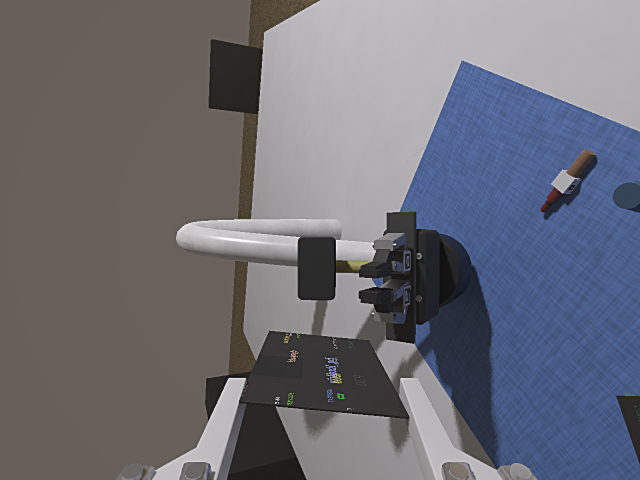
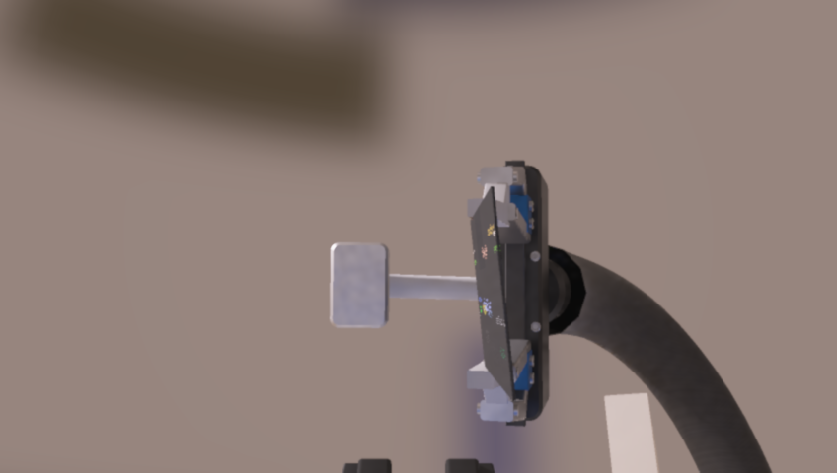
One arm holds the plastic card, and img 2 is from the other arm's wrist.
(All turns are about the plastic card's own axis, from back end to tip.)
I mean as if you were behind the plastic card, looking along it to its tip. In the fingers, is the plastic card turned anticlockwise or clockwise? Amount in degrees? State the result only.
5.7° clockwise

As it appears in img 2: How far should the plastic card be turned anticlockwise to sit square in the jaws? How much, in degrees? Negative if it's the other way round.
-5.7

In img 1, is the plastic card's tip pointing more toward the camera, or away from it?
Away

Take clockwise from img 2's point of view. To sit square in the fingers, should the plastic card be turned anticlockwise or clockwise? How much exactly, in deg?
5.7° clockwise
